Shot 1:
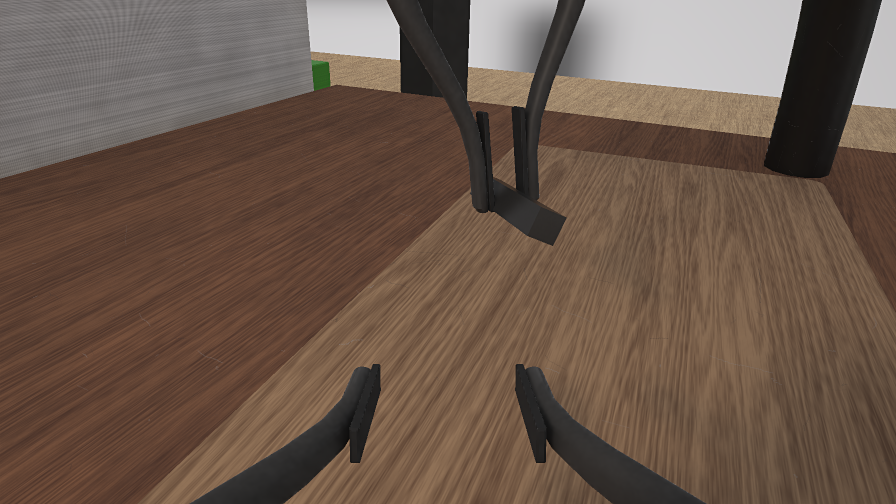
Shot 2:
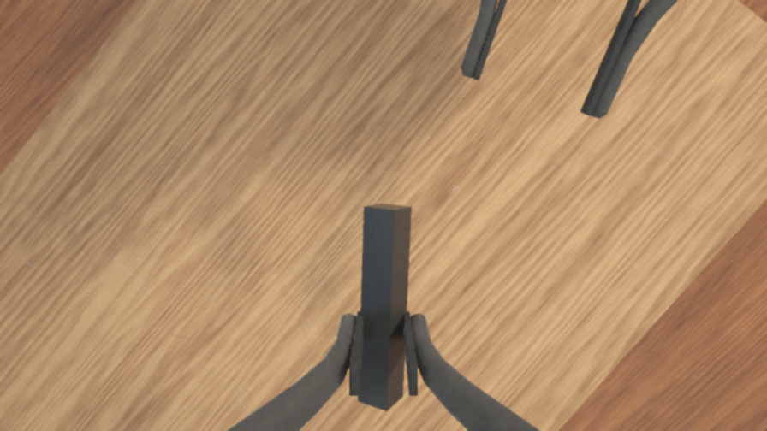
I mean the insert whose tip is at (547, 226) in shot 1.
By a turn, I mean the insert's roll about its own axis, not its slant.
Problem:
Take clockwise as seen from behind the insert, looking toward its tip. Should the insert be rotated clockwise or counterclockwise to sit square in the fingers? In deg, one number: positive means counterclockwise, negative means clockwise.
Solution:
-30.2
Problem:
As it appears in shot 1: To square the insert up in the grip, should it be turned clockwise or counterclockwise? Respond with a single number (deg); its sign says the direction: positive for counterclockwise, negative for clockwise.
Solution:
30.2
